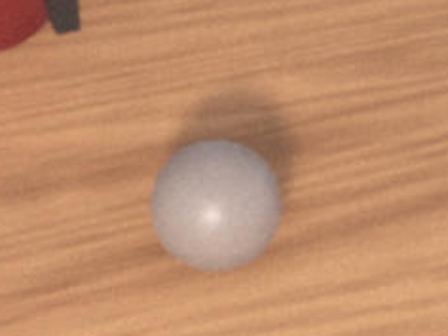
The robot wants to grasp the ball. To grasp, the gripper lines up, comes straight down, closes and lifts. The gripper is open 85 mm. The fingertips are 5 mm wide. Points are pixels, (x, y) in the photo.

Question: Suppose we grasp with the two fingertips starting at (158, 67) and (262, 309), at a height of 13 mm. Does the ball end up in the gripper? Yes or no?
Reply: Yes
